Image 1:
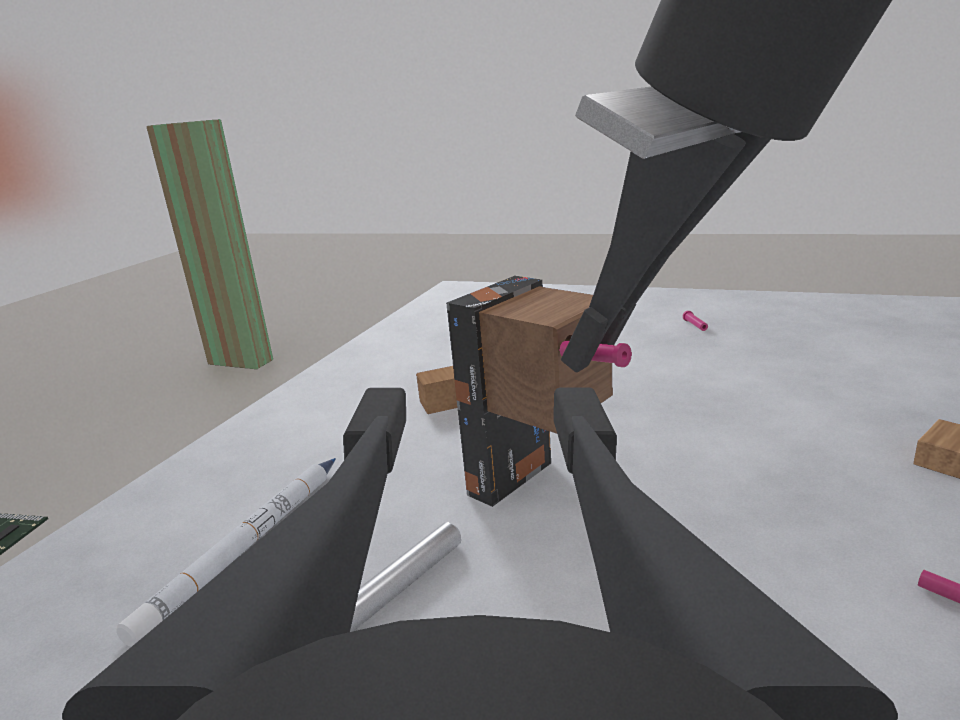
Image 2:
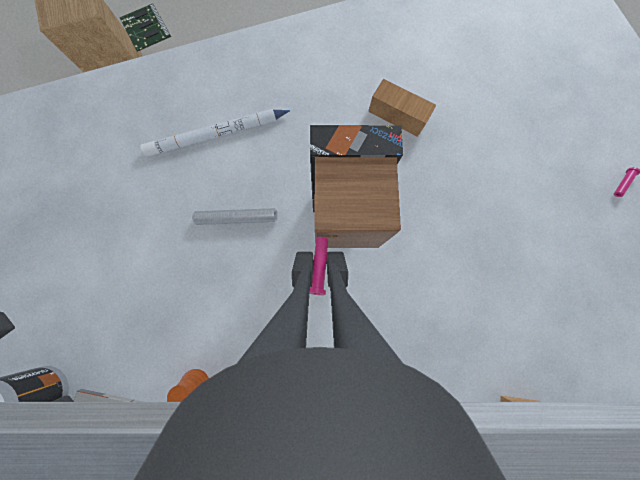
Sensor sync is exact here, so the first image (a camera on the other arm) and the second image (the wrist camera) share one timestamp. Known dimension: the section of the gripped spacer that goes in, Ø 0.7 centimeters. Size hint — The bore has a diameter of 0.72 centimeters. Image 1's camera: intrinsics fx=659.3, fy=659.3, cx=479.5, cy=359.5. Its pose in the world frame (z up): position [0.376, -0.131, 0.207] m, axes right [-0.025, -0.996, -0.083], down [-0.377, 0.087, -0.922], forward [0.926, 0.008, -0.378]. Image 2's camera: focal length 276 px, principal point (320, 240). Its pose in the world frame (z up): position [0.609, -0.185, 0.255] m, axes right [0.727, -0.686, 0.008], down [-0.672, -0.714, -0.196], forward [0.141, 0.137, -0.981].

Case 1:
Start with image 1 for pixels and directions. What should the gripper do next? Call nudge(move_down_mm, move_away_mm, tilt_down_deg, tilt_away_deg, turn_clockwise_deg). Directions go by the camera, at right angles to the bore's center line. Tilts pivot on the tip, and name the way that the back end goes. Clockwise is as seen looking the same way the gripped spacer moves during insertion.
nudge(-2.9, 4.4, 5, 9, 0)
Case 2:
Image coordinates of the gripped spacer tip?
(565, 349)
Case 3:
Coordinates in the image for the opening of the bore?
(569, 343)
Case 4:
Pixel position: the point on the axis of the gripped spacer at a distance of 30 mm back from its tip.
(623, 355)
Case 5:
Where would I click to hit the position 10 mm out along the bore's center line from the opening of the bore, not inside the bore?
(589, 347)
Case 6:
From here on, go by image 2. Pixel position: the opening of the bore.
(331, 236)
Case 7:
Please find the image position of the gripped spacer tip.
(322, 239)
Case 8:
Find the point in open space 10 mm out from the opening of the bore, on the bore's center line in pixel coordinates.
(331, 253)
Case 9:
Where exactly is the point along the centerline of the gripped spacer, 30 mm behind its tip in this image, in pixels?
(316, 293)
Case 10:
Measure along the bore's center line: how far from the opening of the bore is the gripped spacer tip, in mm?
1.7 mm
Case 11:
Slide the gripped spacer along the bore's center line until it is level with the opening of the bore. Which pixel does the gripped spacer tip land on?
(322, 236)
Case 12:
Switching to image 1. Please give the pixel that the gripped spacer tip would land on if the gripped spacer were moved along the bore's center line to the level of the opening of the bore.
(562, 348)
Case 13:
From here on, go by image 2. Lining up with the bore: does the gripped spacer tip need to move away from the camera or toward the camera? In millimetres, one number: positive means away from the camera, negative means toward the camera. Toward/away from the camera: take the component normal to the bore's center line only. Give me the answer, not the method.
-0.5
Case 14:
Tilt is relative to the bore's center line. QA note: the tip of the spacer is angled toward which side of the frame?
Right
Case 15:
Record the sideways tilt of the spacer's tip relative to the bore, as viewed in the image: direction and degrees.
Right, 5°
